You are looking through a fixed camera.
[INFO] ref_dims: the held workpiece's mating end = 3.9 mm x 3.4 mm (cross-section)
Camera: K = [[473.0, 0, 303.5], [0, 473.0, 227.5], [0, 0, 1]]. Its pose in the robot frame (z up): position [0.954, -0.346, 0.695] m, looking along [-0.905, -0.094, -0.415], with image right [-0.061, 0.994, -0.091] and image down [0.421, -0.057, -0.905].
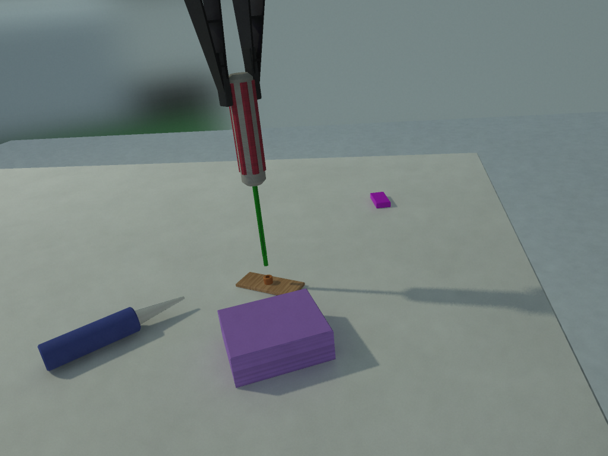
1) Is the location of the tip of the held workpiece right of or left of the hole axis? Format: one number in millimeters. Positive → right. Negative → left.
-0.1

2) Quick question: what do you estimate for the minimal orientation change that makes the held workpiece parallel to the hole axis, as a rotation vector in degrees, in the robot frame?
[0, 0, 0]

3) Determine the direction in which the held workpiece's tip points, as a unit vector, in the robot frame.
[0.00, 0.00, -1.00]

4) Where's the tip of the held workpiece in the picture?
(266, 265)

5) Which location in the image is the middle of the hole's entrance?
(267, 276)

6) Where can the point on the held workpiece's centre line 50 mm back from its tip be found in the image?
(257, 208)

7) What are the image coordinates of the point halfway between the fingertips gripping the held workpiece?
(241, 102)

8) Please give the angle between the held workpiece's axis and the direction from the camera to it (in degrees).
62 deg

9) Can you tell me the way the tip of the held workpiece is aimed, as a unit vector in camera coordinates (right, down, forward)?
[0.09, 0.91, 0.42]

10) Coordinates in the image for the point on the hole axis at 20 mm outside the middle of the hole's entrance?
(264, 255)

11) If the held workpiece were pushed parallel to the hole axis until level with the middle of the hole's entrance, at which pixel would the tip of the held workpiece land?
(267, 276)
